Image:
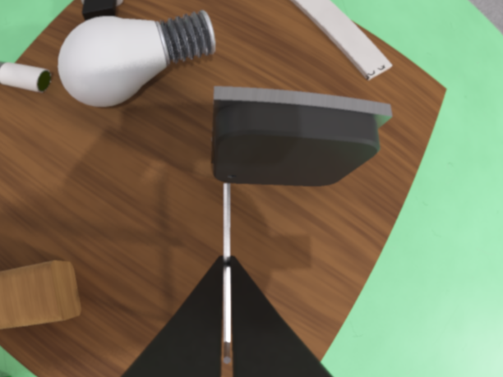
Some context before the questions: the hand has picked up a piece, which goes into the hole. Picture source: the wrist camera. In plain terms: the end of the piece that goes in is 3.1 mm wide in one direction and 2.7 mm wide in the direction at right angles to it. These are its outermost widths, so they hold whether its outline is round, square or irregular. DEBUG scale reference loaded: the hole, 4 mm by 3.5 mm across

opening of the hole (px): [231, 176]
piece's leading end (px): [226, 183]
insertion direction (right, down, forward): [0.01, -0.99, 0.11]
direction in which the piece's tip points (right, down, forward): [0.00, -1.00, 0.06]
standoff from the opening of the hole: 4.3 mm
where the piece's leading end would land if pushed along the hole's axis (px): [227, 174]
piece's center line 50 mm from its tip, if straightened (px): [226, 296]
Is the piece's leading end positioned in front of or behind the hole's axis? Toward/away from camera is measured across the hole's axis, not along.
in front
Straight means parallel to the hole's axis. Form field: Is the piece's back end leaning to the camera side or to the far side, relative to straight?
The back end leans 3° to the far side.
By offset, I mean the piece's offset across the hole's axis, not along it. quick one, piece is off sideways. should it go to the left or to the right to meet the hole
to the right
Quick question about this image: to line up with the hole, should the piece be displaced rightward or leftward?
It should be displaced rightward.
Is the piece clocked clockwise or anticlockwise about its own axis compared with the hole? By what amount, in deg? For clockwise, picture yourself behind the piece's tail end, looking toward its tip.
Can't tell exactly from this view: probably between 27 degrees clockwise and 41 degrees anticlockwise. A closer look or another angle would help.
